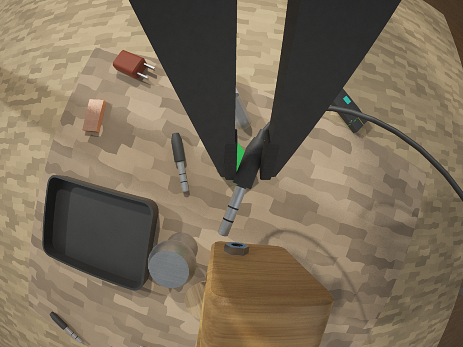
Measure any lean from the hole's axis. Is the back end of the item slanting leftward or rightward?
It slants rightward.

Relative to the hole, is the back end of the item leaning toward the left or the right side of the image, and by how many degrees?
Toward the right side, 15 degrees

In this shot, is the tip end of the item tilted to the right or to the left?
It's tilted to the left.

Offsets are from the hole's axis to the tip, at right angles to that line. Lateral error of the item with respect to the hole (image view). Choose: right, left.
Left

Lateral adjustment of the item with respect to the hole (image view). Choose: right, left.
Right

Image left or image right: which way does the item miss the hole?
Image left
